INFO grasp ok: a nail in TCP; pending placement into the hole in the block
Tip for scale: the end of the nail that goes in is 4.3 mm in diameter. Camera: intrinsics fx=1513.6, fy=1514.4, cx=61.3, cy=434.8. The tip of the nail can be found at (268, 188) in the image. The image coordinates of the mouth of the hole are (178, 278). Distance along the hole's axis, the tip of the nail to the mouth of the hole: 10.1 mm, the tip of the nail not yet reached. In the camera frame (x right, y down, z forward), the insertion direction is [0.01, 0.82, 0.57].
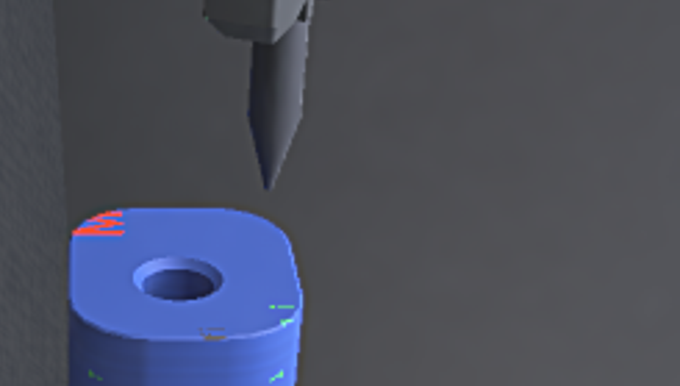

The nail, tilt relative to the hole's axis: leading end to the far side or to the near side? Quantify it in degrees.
0°
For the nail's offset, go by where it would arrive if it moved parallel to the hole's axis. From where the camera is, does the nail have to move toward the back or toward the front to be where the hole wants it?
back
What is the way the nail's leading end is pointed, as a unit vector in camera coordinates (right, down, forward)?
[0.01, 0.82, 0.57]
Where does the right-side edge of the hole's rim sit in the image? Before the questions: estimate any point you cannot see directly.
(214, 280)
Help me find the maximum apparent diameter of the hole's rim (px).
73 px
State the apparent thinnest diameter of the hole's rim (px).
35 px
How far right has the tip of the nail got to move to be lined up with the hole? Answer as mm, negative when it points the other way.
-7.3
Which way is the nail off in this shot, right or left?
It's off to the right.
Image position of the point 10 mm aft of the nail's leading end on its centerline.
(277, 73)
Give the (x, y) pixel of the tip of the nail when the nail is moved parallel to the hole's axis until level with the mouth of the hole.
(260, 294)
